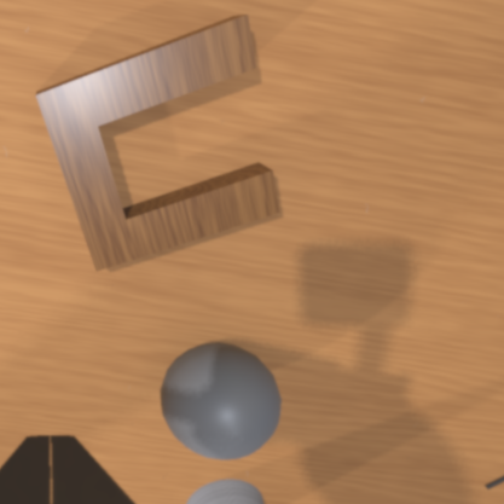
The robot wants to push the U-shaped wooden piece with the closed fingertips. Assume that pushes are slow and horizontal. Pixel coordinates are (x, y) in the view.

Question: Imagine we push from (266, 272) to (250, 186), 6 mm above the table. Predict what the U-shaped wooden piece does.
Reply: It slides, and turns counterclockwise by about 10° (seen from above).
